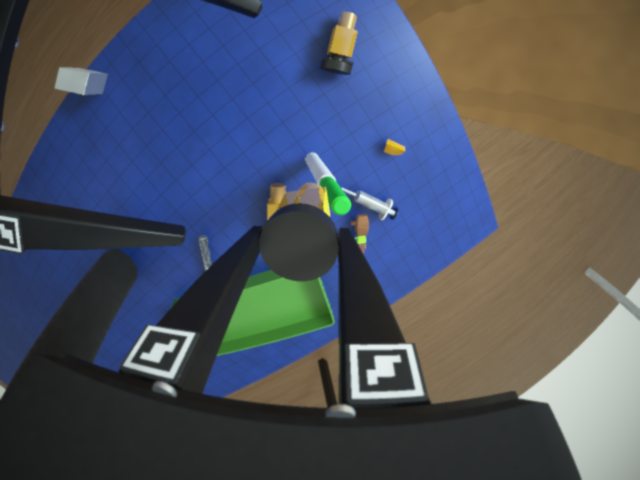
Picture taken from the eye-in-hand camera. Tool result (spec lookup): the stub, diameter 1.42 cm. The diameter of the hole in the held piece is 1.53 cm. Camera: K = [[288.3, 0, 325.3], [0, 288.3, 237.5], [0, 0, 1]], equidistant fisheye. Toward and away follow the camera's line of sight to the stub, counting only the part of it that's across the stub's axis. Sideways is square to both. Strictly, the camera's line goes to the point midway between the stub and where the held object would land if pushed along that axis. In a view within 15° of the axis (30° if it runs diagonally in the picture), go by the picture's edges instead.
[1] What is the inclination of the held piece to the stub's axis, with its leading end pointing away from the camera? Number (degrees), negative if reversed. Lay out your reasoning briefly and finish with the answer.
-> Leading end at (311, 195)
50 mm back along its center line: (303, 227)
If it were straight, that would be at (323, 227)
The difference has a component of 8.1 px toward the camera
At about 1.79 px/mm, that's 8.1 / 1.79 = 4.5 mm
Its tail end leans asin(4.5 / 50) = 5° that way, so its leading end points away from the camera
Answer: 5
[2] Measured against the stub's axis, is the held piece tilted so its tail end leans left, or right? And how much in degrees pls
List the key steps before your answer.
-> Leading end at (311, 195)
50 mm back along its center line: (303, 227)
If it were straight, that would be at (323, 227)
The difference has a component of 17.5 px left
At about 1.98 px/mm, that's 17.5 / 1.98 = 8.8 mm
Its tail end leans asin(8.8 / 50) = 10° that way, so its leading end points right
Answer: Left, 10 degrees
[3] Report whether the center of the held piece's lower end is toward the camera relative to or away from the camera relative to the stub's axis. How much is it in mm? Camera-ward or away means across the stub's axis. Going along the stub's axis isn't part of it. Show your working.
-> Leading end at (311, 195), stub at (341, 206)
Gap along the axis ≈ 1.9 mm
Pushed straight on, it lands at (310, 194)
Its miss has a component of 24.6 px toward the camera
Scale that way ≈ 1.36 px/mm
Offset = 24.6 / 1.36 = 18.1 mm
Answer: Toward, 18.1 mm
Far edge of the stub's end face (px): (344, 212)
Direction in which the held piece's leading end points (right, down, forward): [0.03, -0.45, 0.89]
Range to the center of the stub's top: 20.0 cm
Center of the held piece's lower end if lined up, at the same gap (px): (342, 207)
